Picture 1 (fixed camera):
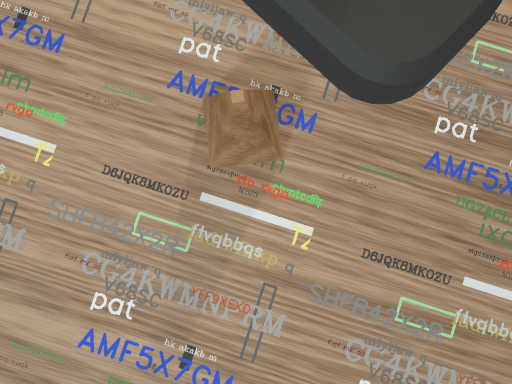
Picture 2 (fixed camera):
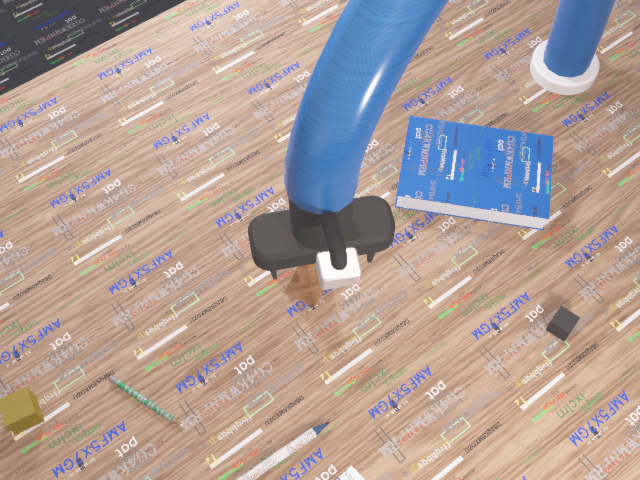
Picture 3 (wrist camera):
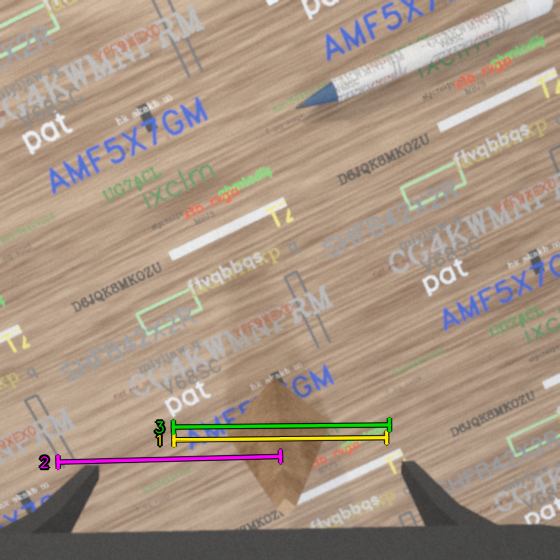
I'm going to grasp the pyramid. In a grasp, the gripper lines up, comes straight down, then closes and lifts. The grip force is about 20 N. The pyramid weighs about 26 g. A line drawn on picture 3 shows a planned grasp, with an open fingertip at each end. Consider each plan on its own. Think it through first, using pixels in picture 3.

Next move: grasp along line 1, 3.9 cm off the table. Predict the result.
Open fingertips: (173, 439) and (386, 437)
Way in: clear.
The fingers overlap it by 1.0 cm from their tips.
They meet a corner or a slope.
That's too steep for friction to hold.
Answer: It slips out as the fingers close.

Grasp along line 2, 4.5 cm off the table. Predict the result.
Open fingertips: (58, 462) and (280, 456)
Way in: a finger hits the pyramid at (284, 487).
Answer: A finger hits the pyramid on the way in.
